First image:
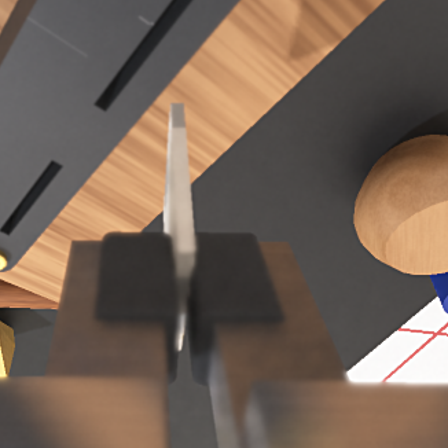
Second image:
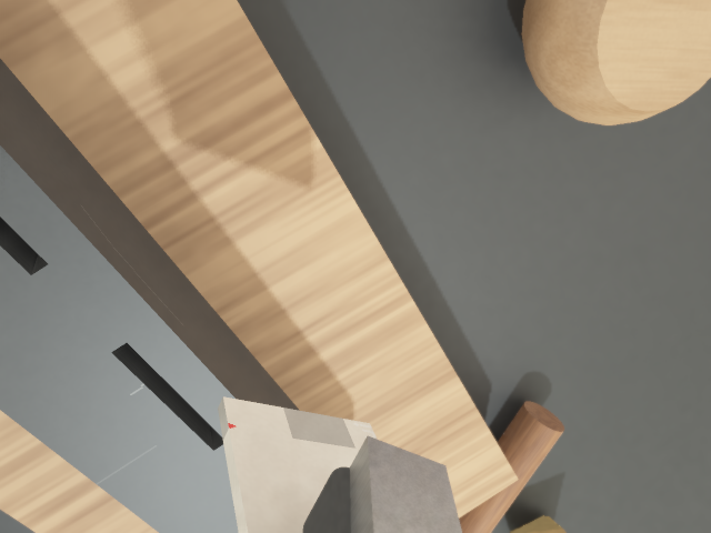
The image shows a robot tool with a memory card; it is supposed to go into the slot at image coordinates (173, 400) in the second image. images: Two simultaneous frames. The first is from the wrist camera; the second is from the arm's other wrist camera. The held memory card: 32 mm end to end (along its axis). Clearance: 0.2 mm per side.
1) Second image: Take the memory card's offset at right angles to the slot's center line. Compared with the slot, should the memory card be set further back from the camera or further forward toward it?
Further forward
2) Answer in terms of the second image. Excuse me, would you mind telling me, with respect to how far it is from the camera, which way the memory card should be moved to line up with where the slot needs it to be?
Nearer the camera
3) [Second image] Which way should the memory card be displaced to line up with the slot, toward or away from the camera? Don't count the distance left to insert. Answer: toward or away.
toward
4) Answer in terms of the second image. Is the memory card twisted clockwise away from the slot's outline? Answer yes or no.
No
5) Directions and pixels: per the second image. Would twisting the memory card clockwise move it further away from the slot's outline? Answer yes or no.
No
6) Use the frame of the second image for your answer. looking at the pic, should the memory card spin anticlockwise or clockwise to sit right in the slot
clockwise
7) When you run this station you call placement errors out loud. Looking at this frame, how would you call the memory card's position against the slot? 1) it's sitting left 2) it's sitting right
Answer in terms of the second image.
2
